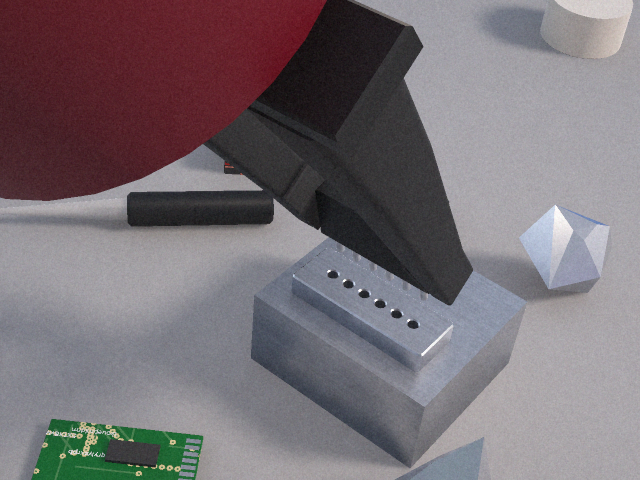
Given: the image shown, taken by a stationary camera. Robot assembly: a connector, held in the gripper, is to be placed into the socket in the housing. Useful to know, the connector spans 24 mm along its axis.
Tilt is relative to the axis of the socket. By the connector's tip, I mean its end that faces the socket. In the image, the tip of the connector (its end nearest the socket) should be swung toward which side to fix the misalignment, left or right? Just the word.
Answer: left
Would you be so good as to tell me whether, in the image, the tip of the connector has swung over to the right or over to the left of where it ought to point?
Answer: It has swung 8° over to the right.
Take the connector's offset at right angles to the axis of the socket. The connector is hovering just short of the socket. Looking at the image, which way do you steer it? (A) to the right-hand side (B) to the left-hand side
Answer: B
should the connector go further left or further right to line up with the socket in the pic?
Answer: further left
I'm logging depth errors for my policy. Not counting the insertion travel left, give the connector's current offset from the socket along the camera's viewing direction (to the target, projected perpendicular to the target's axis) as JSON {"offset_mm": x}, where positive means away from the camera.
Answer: {"offset_mm": -1}
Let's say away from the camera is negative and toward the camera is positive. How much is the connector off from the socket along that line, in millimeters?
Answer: +1 mm
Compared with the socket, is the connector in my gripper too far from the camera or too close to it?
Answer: It's too close to the camera.
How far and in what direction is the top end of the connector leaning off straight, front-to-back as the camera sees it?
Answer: 11° toward the camera
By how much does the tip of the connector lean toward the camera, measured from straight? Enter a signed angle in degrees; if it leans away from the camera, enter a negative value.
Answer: -11°
